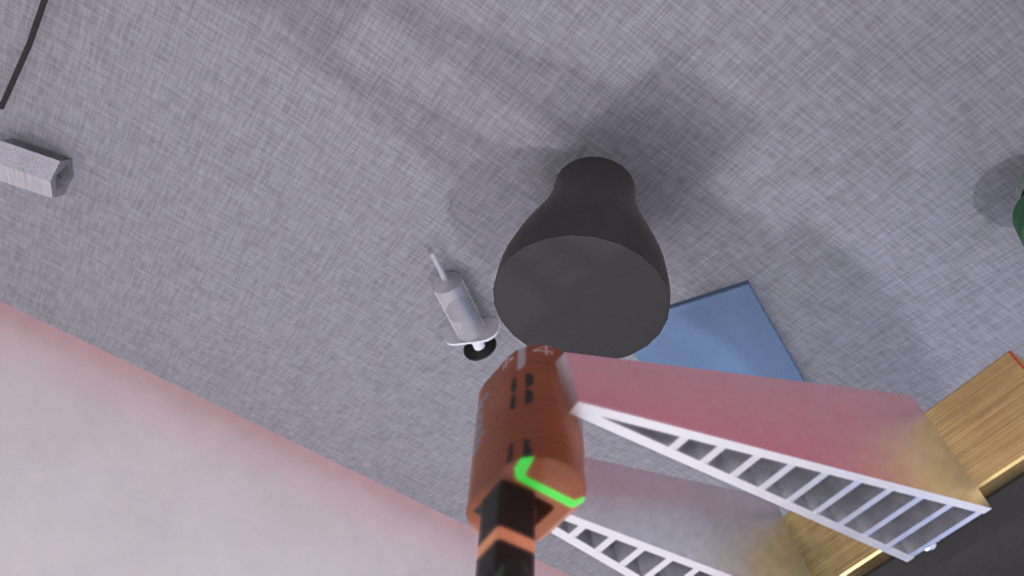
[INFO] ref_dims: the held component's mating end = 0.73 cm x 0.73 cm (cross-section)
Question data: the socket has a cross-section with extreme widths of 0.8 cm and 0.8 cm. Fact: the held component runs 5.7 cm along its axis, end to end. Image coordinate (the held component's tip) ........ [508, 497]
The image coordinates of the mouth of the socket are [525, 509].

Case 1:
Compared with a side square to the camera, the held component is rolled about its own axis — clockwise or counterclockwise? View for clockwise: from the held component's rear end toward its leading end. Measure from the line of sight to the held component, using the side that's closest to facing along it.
clockwise

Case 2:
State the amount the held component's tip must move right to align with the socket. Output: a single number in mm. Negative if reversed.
3.0

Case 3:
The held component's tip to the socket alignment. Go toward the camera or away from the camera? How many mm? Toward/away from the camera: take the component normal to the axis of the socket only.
3.3 mm away

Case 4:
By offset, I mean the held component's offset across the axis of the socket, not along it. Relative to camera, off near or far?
Near

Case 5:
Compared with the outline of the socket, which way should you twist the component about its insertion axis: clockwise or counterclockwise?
Twist it clockwise.

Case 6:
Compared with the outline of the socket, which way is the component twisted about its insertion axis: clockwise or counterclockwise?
It's twisted counterclockwise.

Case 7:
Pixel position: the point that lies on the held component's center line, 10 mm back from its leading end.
[506, 544]

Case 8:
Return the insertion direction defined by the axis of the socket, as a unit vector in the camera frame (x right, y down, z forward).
[0.04, -0.55, 0.83]

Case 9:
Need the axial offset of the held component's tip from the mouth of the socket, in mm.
0.2

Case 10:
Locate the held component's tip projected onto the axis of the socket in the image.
[525, 510]

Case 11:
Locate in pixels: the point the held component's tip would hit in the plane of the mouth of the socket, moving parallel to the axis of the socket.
[508, 496]
